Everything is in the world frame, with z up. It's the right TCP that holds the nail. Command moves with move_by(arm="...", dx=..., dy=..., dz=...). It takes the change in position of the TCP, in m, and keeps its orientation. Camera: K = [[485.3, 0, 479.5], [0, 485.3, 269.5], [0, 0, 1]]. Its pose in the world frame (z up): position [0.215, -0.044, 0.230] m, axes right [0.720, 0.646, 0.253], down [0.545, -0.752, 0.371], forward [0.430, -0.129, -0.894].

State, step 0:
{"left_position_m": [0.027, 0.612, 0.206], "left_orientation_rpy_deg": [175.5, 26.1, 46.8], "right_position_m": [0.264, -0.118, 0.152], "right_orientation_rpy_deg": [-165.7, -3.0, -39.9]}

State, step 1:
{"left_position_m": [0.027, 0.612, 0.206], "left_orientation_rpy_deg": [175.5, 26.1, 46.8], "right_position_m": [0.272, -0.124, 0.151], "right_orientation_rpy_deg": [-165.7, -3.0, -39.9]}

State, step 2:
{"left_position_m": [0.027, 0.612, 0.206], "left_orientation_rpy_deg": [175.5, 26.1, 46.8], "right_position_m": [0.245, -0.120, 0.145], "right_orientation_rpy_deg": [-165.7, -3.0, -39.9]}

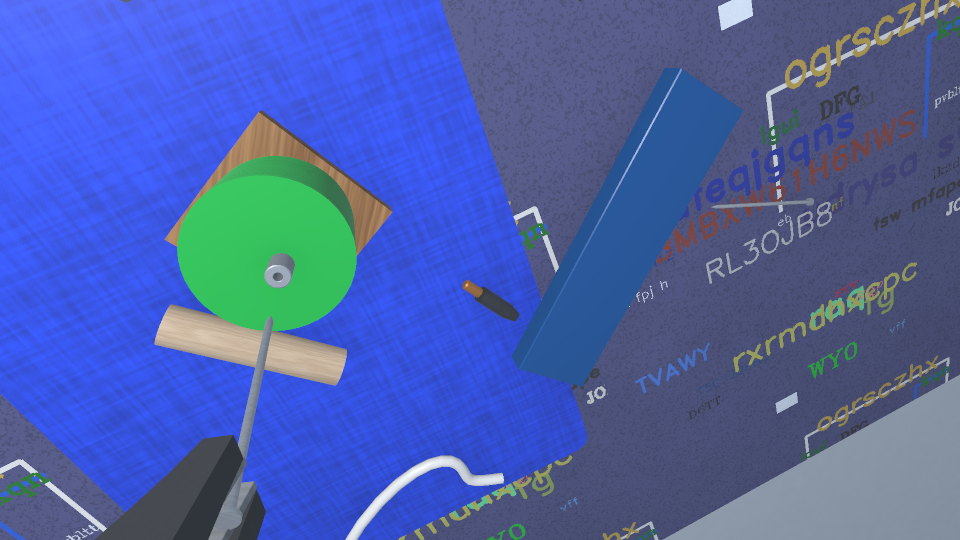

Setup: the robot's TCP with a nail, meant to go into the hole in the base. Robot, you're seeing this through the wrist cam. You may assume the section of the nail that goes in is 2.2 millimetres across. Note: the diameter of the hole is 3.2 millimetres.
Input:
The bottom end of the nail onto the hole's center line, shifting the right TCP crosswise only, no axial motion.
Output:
move_by(arm="right", dx=-0.002, dy=0.002, dz=0.000)
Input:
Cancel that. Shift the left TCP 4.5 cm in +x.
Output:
move_by(arm="left", dx=0.045, dy=0.000, dz=0.000)
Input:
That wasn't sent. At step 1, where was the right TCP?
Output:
[0.272, -0.124, 0.151]
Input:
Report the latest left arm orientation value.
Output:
[175.5, 26.1, 46.8]
